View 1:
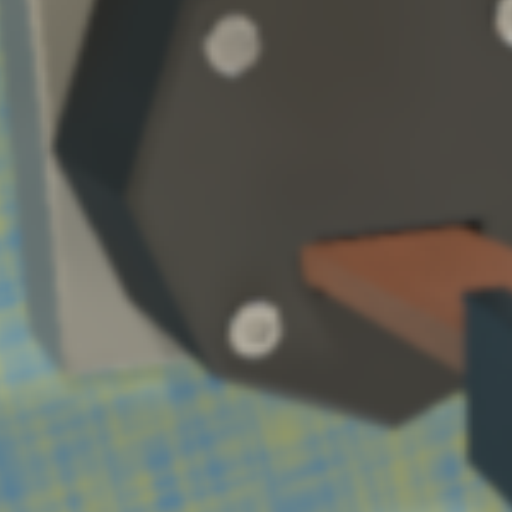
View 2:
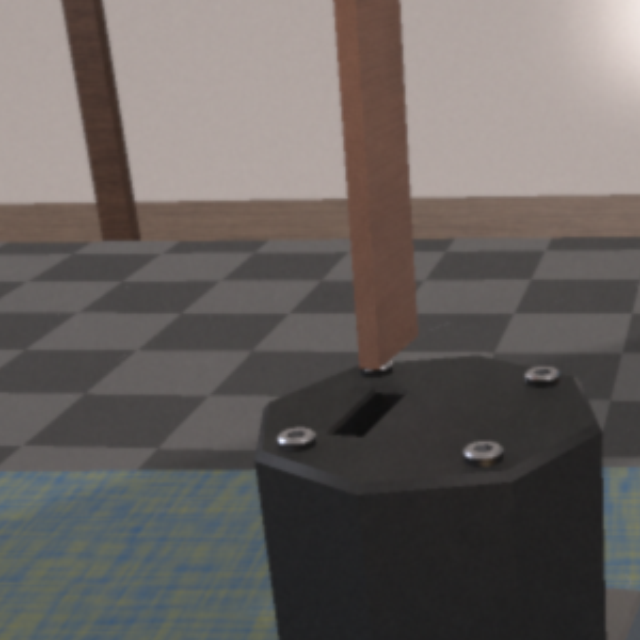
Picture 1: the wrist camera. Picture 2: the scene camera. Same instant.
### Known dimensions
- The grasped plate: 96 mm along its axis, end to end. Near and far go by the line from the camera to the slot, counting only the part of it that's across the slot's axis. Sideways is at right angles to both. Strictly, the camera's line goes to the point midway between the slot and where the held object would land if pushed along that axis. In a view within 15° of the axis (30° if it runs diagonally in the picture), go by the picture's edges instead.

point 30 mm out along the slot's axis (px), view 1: (495, 301)
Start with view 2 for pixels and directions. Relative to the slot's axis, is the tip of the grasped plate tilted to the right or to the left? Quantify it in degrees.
1° left
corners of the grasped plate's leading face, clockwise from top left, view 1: (301, 245), (458, 227), (460, 259), (303, 278)
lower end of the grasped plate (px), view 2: (389, 352)
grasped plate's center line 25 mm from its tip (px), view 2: (381, 218)
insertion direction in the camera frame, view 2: [0.06, 0.91, 0.41]
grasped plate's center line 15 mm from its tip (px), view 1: (424, 273)
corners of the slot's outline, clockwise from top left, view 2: (329, 433), (375, 389), (405, 391), (361, 435)
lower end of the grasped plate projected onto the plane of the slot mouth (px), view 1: (356, 239)
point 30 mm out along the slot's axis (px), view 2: (353, 253)
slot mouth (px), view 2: (368, 411)
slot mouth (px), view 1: (403, 255)
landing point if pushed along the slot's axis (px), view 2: (394, 400)
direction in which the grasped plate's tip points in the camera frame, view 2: [0.03, 0.92, 0.40]
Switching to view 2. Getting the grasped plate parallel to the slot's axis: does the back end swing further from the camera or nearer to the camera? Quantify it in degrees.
0°
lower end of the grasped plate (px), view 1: (381, 252)
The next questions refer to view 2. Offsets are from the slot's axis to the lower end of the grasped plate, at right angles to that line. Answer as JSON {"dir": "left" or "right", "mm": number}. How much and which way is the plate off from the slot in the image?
{"dir": "right", "mm": 4.9}
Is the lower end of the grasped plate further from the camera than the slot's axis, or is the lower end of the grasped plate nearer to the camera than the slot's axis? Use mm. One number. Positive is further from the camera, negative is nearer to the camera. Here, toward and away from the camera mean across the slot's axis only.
4.5
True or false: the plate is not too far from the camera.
False
